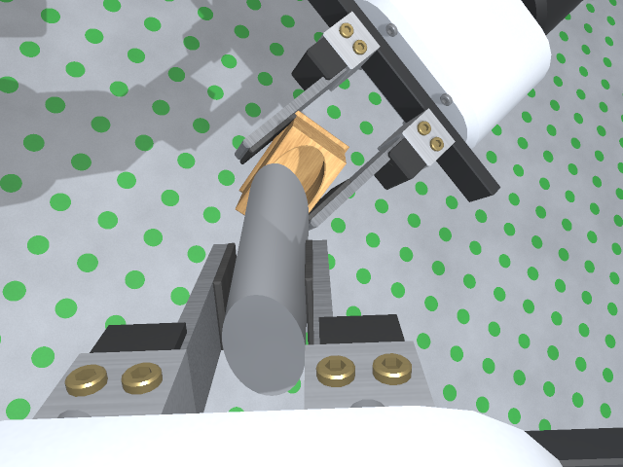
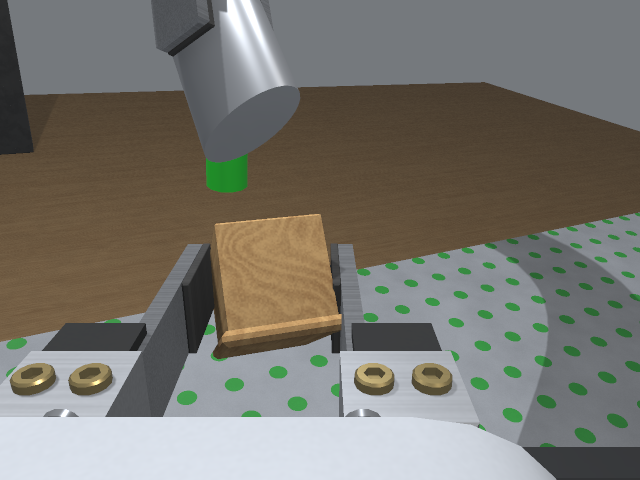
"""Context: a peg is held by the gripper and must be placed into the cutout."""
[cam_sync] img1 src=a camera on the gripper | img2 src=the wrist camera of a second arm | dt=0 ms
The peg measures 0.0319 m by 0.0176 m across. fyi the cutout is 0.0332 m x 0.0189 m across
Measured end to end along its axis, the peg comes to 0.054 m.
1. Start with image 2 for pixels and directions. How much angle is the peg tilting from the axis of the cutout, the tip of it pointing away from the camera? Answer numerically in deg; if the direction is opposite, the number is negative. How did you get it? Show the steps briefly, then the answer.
Tip at (251, 126)
30 mm back along its center line: (218, 39)
If it were straight, that would be at (235, 24)
The difference has a component of 10.8 px further from the camera
At about 2.34 px/mm, that's 10.8 / 2.34 = 4.6 mm
Its back end leans asin(4.6 / 30) = 9° that way, so its tip points nearer to the camera
=> -9
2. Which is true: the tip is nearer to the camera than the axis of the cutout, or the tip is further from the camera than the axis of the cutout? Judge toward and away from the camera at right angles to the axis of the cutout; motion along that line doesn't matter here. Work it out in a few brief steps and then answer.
Image 2: tip at (251, 126), cutout at (257, 241)
Image 1: tip at (279, 210), cutout at (289, 187)
Let g be the gap along the axis, d the offset away from image 2's camera, and s the offset to the right in image 2
s ≈ 2.6 mm
In image 2 it looks 29.1 mm out along the axis: 0.97 g - 0.25 d = 29.1
In image 1 it looks 7.4 mm out along the axis: 0.31 g + 0.79 d - 0.52 s = 7.4
Solving: g = 29.8 mm, d = -0.6 mm
=> Nearer
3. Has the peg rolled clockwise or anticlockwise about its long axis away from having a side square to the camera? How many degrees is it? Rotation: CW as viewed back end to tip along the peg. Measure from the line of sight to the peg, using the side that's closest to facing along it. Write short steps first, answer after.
Across its tip, its midline runs from (212, 161) to (294, 87)
Square to the camera, that would run from (192, 147) to (308, 105)
So it's rolled about 35° clockwise
=> 35° clockwise
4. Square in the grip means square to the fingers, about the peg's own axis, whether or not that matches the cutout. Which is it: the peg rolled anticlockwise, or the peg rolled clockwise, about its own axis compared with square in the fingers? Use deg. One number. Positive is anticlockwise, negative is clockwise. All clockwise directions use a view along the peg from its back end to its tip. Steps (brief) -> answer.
Across its tip, its midline runs from (212, 161) to (294, 87)
Square in the fingers, that would run from (213, 161) to (293, 87)
So it's rolled about 1° anticlockwise
=> 1
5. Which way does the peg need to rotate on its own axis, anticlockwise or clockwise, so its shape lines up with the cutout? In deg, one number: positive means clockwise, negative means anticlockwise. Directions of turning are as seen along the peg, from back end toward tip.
39
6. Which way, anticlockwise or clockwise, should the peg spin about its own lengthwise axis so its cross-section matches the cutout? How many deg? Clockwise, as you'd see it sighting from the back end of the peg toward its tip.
39° clockwise
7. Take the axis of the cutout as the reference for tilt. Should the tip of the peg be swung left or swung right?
It should be swung left.
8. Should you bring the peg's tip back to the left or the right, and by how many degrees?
The left, 10°
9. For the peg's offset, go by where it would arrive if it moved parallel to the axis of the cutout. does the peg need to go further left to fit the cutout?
yes
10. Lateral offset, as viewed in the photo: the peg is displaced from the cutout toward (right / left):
Right
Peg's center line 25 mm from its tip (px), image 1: (273, 264)
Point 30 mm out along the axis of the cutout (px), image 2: (241, 128)
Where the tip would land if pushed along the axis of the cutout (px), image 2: (268, 239)
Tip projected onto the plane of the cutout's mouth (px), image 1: (285, 181)
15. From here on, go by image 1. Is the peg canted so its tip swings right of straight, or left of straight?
Left
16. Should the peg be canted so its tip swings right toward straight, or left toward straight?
Right
